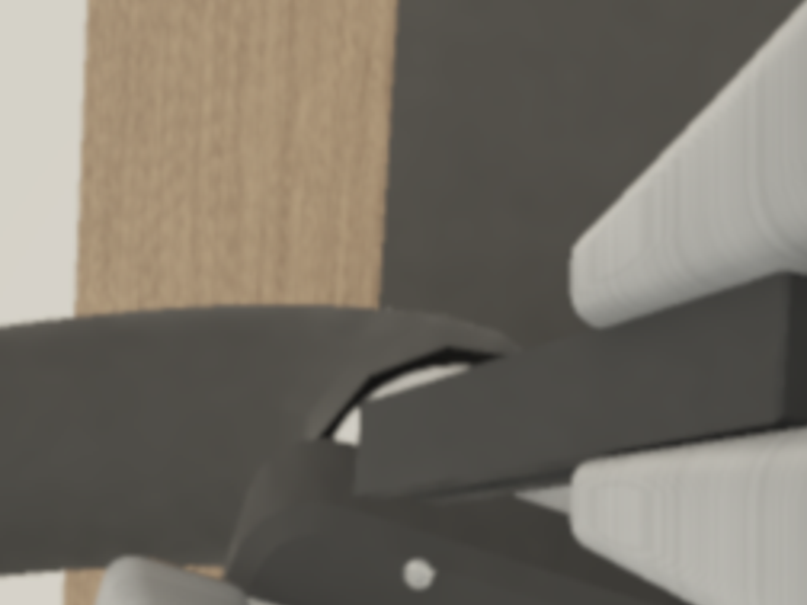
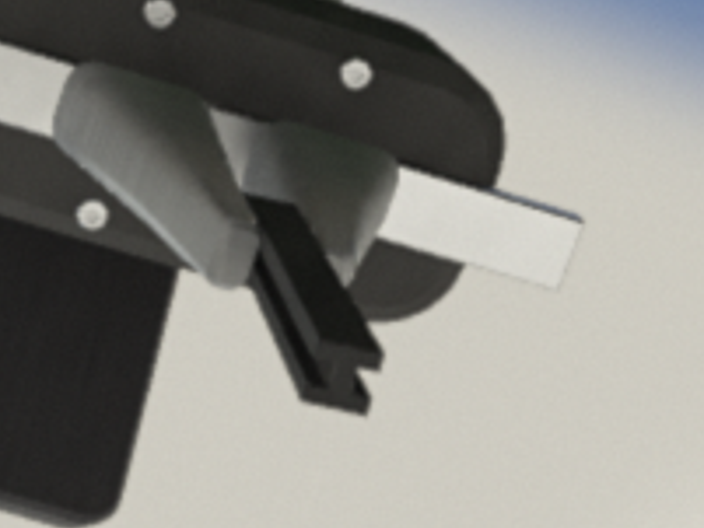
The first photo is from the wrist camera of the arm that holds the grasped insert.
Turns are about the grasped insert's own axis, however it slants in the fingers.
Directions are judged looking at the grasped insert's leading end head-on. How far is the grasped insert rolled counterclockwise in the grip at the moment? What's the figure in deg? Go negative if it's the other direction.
4
